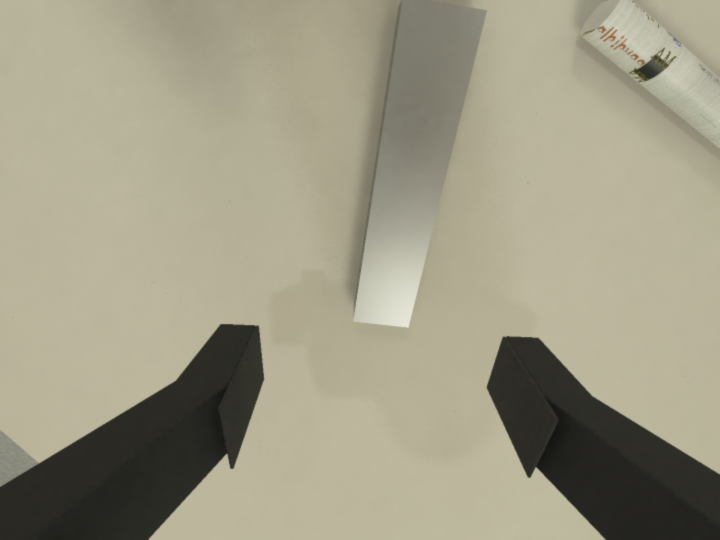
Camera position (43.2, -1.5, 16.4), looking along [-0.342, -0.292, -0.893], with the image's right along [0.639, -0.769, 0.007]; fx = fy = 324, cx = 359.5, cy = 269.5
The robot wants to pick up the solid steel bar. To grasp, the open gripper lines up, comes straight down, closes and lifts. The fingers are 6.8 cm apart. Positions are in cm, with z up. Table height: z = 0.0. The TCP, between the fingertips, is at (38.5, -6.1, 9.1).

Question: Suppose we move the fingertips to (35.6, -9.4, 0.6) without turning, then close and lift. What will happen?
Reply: It swings in the fingers, since they grip too far from its center of mass.

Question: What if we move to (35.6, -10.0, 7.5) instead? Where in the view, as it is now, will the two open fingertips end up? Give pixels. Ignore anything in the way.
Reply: (316, 418) and (484, 424)

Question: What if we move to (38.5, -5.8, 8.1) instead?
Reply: (260, 325) and (474, 334)

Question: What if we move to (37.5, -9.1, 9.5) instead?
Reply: (322, 427) and (532, 434)

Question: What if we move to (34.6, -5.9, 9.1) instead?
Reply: (192, 422) and (398, 429)

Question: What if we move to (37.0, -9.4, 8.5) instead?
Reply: (323, 412) and (514, 418)

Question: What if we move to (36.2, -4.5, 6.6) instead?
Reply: (207, 322) and (391, 330)
